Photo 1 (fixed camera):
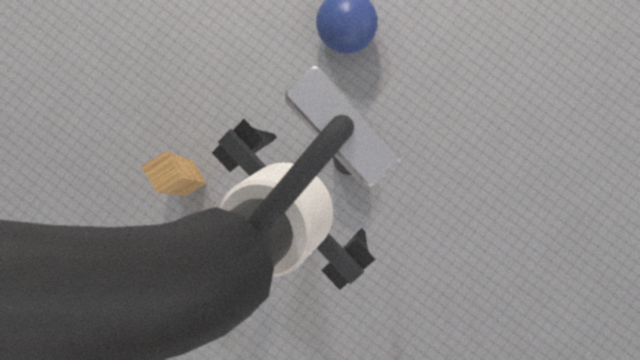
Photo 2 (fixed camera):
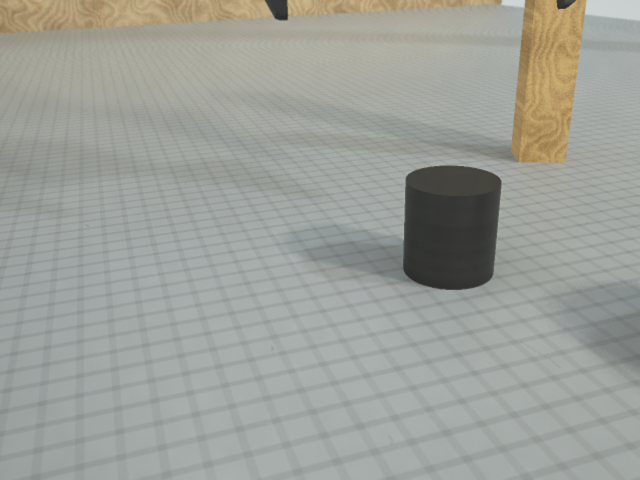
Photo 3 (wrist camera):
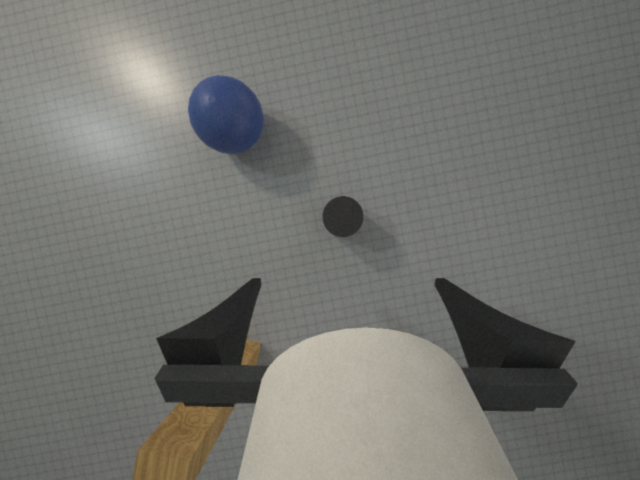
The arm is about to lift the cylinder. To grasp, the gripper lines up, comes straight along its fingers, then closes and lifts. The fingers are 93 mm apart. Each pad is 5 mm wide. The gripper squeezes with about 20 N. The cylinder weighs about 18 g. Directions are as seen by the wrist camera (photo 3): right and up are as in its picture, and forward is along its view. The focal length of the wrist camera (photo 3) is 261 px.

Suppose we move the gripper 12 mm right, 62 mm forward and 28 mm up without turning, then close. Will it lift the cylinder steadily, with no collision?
No
